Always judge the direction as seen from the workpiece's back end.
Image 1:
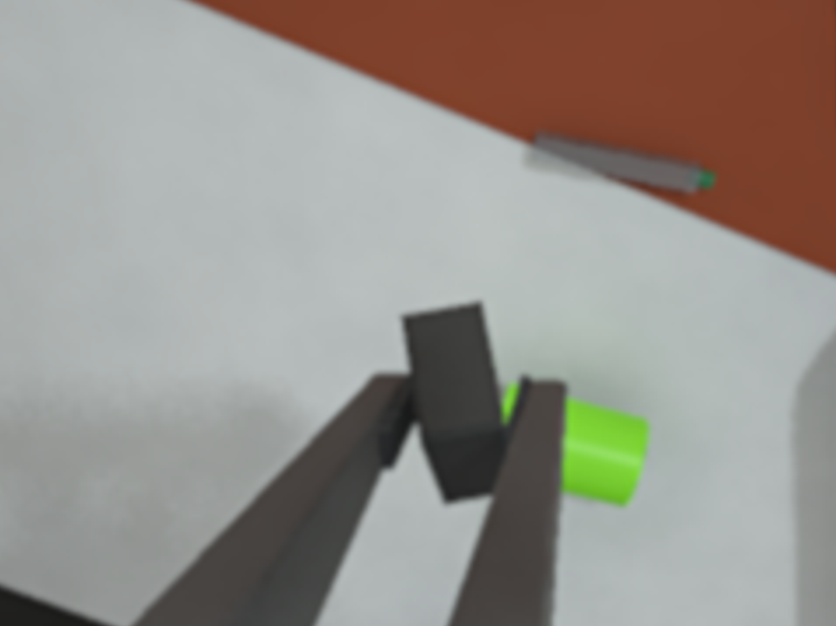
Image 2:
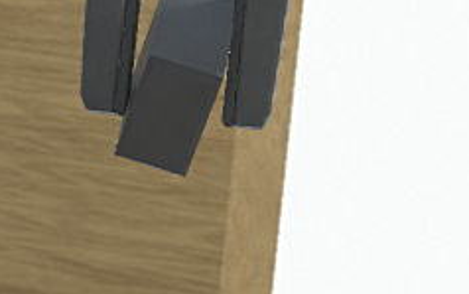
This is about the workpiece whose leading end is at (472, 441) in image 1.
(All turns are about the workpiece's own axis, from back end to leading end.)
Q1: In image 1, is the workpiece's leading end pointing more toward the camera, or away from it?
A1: Away
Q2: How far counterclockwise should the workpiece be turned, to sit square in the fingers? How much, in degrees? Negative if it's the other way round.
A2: -14
